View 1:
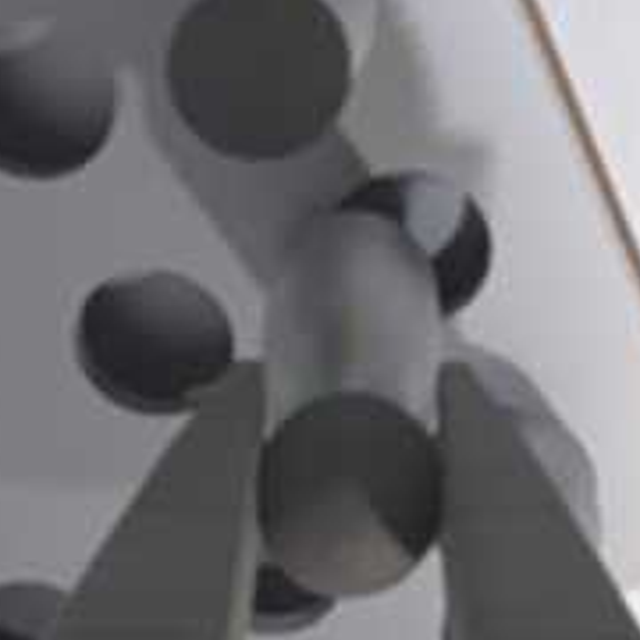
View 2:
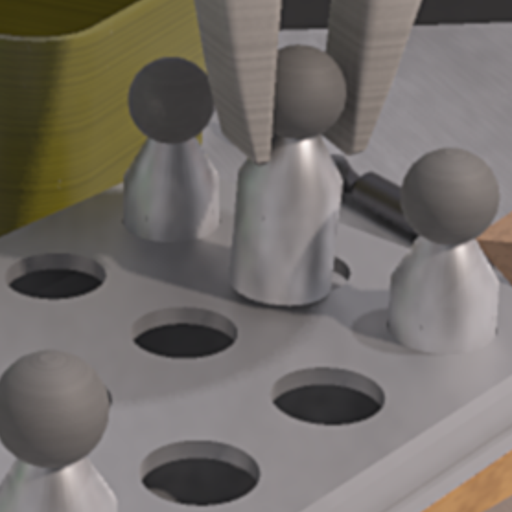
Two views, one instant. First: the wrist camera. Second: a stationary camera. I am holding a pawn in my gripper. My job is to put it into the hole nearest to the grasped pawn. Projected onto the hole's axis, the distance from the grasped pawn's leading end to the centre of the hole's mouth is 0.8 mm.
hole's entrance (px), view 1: (408, 249)
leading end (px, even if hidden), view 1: (352, 286)
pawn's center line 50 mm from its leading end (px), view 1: (348, 546)
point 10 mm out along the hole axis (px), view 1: (405, 286)
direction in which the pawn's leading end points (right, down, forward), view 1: [-0.01, -0.25, 0.97]
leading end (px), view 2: (279, 284)
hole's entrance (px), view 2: (299, 271)
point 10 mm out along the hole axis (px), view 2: (300, 227)
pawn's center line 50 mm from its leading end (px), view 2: (302, 53)
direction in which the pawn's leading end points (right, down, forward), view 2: [-0.04, 0.92, 0.40]
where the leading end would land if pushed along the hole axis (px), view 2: (279, 287)
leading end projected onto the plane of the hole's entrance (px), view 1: (352, 283)
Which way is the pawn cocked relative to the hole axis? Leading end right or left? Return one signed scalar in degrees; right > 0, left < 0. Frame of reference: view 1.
-4
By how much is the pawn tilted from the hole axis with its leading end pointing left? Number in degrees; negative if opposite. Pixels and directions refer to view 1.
4
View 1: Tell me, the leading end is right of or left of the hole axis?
left
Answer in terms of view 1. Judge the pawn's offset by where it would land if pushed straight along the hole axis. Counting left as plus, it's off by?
6.4 mm
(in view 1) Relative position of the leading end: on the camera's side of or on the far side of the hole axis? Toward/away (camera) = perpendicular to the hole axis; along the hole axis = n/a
far side
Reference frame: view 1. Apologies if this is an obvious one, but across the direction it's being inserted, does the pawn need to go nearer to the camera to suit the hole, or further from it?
nearer
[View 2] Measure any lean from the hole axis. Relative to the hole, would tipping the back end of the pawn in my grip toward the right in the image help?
No
